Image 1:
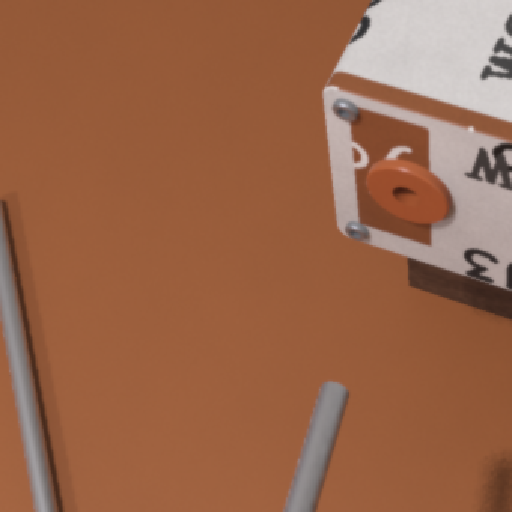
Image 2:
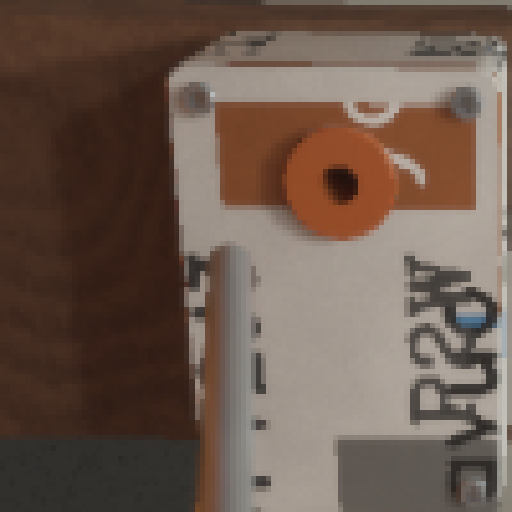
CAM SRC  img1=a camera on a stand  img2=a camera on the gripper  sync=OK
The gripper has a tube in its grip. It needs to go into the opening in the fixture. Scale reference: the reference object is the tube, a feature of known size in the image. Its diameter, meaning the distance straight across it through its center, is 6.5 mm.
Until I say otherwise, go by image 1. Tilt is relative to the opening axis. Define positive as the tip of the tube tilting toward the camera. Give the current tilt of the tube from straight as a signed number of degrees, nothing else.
-12
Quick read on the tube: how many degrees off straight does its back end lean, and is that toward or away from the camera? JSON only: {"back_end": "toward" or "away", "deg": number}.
{"back_end": "toward", "deg": 12}
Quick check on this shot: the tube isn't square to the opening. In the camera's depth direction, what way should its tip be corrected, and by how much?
Toward the camera, 12°
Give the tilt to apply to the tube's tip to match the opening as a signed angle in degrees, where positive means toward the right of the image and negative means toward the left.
+7°
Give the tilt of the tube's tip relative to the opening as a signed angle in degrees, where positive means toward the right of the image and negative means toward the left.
-7°
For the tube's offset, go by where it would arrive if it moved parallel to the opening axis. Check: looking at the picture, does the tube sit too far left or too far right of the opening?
Too far right
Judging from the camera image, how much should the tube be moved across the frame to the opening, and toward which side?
4.3 mm toward the left
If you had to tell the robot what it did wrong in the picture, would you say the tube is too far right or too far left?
I'd say it's too far right.
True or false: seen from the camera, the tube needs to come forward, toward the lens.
True
